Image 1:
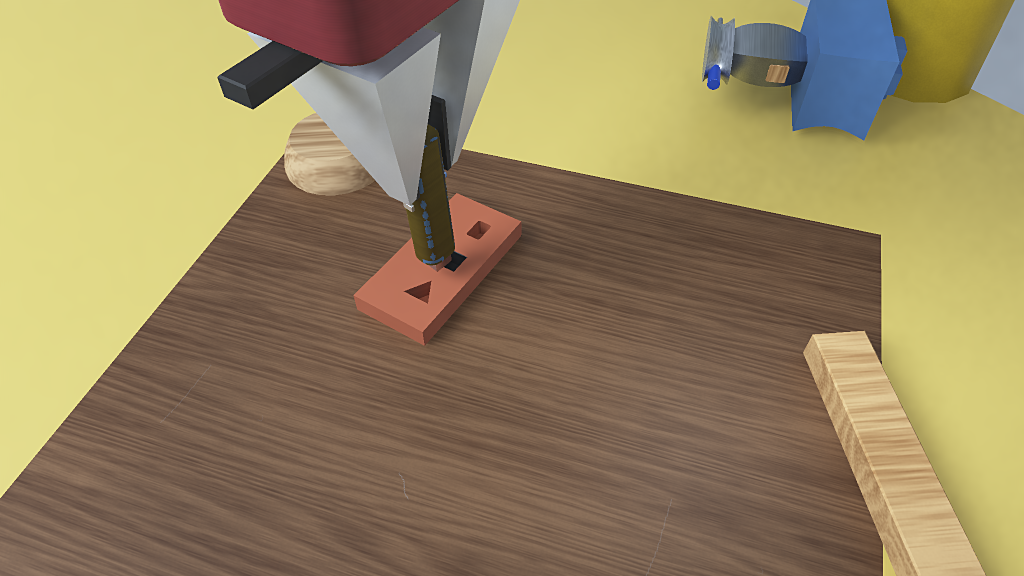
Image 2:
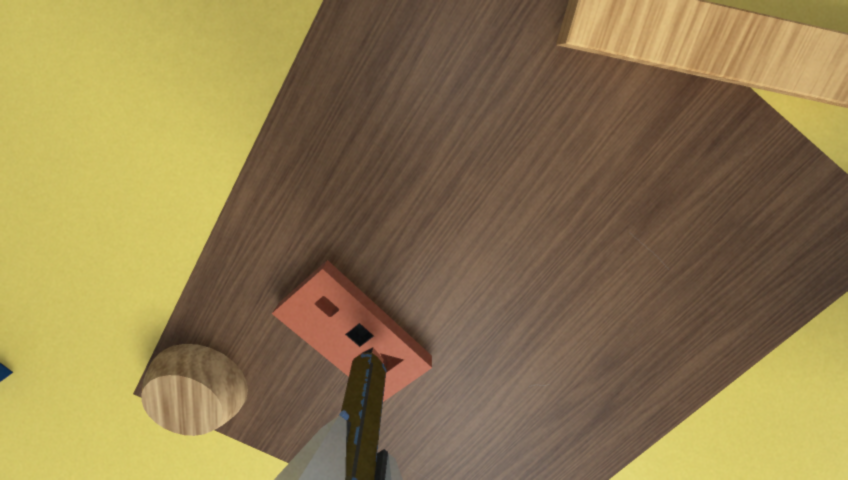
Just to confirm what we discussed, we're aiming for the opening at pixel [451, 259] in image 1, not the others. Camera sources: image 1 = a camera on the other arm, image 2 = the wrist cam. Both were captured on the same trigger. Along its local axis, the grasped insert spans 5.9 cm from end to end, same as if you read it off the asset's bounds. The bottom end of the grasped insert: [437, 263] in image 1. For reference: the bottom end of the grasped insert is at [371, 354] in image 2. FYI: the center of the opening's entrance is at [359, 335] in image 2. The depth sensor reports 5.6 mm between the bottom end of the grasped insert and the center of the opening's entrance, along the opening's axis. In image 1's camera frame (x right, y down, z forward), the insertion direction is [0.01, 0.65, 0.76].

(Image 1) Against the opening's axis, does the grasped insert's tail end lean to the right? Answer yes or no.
no

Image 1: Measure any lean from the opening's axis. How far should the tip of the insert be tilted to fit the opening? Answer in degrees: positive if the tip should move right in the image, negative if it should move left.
-2°

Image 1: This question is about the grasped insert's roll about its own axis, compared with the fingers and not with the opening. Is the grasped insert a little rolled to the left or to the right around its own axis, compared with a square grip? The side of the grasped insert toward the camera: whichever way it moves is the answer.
left

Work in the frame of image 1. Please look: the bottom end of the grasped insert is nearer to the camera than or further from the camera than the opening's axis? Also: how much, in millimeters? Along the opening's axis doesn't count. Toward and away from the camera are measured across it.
6.2 mm nearer

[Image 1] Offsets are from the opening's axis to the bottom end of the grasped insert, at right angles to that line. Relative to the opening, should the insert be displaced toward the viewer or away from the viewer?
Away from the viewer

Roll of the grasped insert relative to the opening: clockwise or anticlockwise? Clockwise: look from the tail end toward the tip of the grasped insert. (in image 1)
clockwise

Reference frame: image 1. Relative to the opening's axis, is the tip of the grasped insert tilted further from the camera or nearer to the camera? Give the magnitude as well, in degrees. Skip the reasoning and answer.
1° further
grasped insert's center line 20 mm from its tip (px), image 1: [431, 225]
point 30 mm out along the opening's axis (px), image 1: [445, 202]
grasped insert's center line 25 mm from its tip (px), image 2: [363, 400]
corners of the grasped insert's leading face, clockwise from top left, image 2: [361, 353], [373, 346], [381, 356], [369, 362]
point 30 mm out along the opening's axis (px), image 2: [346, 385]
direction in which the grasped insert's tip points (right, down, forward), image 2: [0.00, -0.44, 0.90]
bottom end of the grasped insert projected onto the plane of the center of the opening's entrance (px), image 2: [373, 346]
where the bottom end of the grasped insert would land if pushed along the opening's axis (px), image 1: [438, 273]
